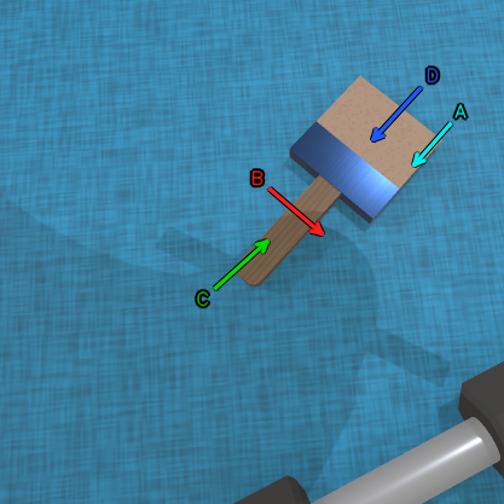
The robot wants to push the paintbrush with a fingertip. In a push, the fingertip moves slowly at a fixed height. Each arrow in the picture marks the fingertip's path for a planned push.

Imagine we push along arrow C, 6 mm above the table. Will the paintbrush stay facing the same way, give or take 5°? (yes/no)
yes
